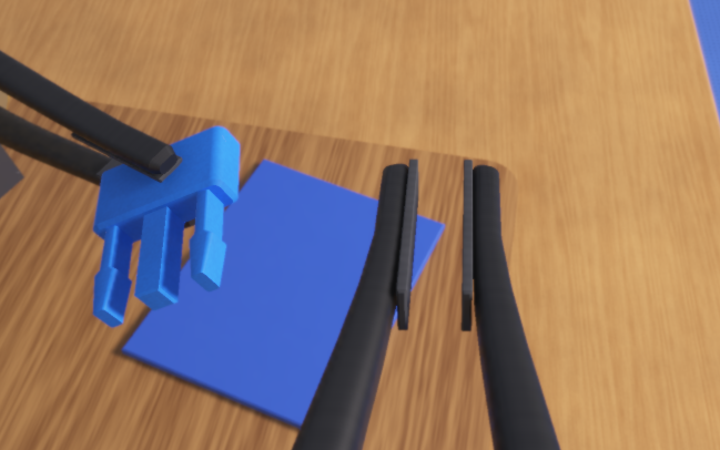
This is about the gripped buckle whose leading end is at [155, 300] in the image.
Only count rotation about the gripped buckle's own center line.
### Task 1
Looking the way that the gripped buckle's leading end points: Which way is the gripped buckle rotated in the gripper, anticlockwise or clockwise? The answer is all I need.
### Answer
Clockwise
